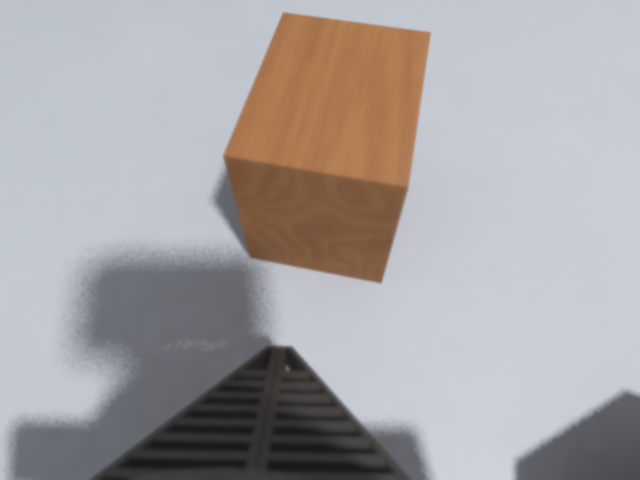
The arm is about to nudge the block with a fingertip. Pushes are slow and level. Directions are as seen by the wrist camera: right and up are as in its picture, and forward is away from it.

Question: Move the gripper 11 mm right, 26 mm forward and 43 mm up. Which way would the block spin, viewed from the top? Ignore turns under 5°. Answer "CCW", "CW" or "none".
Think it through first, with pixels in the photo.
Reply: The push goes from (279, 355) to (323, 190).
In the photo, it goes mostly up.
The center of mass is at (334, 153). Projected to the push's height, it's at (334, 148).
The push's line passes through the center of mass.
Pushing up, through the center of mass, slides it with almost no turn.
Answer: none
